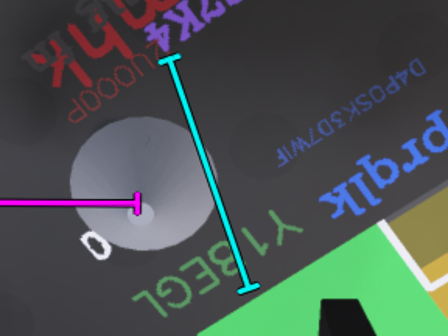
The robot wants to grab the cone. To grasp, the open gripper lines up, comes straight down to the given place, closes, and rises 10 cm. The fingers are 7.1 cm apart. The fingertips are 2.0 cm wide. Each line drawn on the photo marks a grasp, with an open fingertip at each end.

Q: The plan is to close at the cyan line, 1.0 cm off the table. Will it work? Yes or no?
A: No
